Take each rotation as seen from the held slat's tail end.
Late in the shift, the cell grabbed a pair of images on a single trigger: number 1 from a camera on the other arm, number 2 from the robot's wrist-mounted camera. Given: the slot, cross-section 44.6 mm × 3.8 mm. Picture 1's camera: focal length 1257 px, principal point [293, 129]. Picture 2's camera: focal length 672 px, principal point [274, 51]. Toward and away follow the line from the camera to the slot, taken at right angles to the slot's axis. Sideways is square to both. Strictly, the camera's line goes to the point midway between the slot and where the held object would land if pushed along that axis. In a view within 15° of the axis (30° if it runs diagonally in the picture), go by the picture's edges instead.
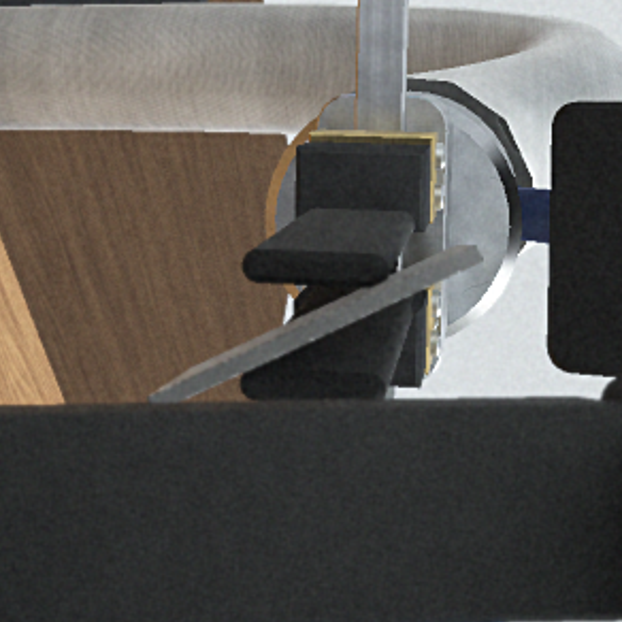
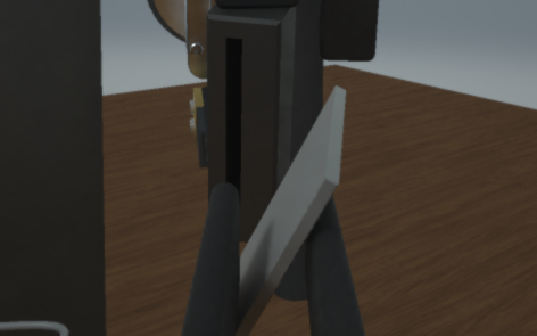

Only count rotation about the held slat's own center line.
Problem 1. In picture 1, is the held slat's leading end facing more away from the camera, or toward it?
toward

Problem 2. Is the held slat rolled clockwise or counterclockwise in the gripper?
clockwise
